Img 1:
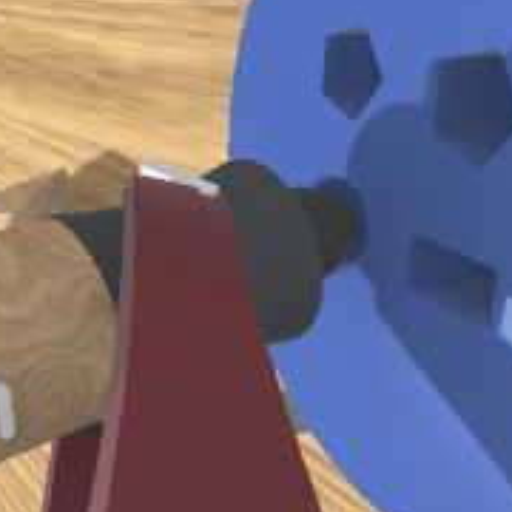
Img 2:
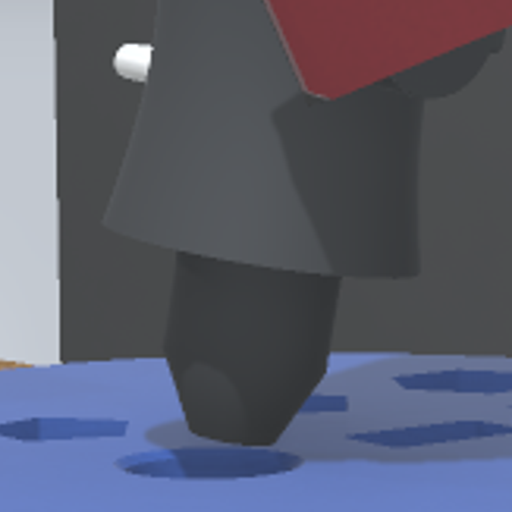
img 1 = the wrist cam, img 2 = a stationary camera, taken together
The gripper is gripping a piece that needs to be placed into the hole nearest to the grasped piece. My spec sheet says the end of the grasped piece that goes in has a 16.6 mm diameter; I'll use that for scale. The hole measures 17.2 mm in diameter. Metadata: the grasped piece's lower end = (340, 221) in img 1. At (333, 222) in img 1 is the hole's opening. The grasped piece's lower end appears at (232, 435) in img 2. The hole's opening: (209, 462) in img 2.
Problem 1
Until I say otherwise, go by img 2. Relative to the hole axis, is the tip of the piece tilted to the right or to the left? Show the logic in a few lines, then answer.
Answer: Tip at (232, 435)
30 mm back along its center line: (278, 138)
If it were straight, that would be at (229, 134)
The difference has a component of 49.2 px to the right
At about 10.19 px/mm, that's 49.2 / 10.19 = 4.8 mm
Its rear end leans asin(4.8 / 30) = 9° that way, so its tip points to the left
Answer: left

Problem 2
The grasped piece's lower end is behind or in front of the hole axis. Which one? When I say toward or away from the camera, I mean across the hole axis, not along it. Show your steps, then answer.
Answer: Img 2: tip at (232, 435), hole at (209, 462)
Img 1: tip at (340, 221), hole at (333, 222)
Let g be the gap along the axis, d the offset away from img 2's camera, and s the offset to the right in img 2
s ≈ 2.3 mm
In img 2 it looks 2.7 mm out along the axis: 0.99 g + 0.17 d = 2.7
In img 1 it looks -1.2 mm out along the axis: 0.8 g - 0.51 d - 0.32 s = -1.2
Solving: g = 2.0 mm, d = 4.1 mm
Answer: behind
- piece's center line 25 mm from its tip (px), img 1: (229, 260)
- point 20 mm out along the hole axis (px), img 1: (241, 236)
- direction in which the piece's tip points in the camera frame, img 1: [0.83, -0.25, 0.50]
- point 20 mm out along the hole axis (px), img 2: (207, 260)
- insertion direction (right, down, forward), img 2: [0.00, 0.99, 0.15]
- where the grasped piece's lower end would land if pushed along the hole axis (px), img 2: (232, 455)
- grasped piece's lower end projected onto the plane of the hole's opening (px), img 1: (349, 219)

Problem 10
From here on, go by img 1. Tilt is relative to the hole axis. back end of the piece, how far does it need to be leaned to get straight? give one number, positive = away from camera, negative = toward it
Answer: +4°

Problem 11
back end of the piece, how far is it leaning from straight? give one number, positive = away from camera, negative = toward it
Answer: -4°
